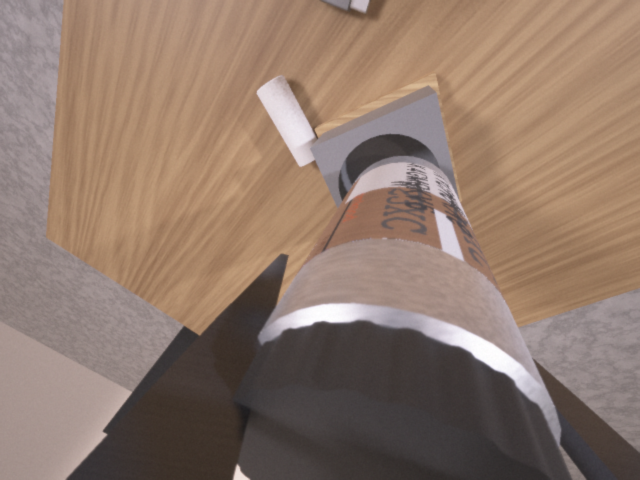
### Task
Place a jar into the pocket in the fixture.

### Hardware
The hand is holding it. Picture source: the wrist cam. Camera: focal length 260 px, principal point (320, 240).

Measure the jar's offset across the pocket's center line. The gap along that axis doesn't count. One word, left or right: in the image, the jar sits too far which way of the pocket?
right
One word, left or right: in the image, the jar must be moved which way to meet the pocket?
left
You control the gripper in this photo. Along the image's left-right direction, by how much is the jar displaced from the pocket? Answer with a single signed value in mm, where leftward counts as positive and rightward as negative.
-7 mm
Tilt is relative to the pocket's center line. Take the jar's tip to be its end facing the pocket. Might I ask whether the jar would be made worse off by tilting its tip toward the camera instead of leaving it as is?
No
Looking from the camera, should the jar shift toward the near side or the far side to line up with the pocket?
Near side
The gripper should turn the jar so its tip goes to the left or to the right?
So the tip goes to the left.
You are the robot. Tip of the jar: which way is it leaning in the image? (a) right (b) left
a
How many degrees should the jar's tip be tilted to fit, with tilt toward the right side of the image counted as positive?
-3°
